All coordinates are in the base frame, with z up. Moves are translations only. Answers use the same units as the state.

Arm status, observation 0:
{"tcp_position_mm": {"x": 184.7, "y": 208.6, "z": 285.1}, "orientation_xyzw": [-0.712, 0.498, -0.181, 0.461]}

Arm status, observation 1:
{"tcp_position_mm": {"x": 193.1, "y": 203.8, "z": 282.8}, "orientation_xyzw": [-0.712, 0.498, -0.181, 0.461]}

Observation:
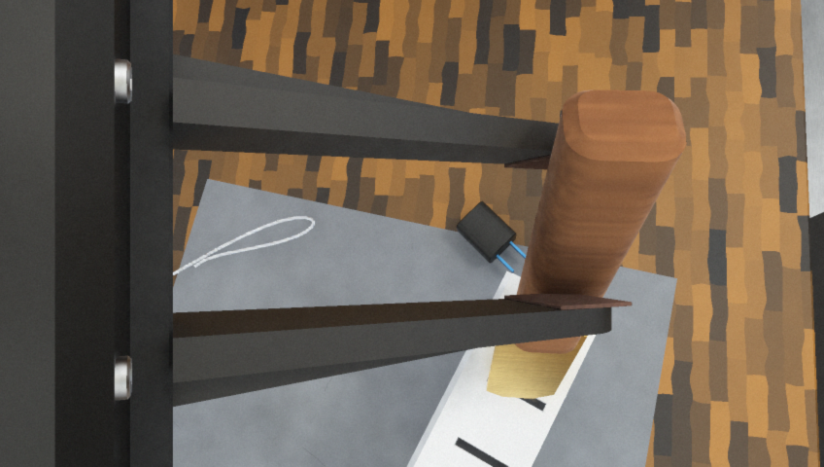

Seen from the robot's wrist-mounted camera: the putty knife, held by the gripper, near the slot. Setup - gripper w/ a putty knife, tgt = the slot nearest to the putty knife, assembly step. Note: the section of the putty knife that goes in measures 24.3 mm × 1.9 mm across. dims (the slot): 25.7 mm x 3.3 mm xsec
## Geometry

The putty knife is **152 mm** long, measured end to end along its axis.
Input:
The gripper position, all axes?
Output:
{"x": 193.1, "y": 203.8, "z": 282.8}
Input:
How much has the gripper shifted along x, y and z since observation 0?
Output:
{"x": 8.4, "y": -4.8, "z": -2.3}
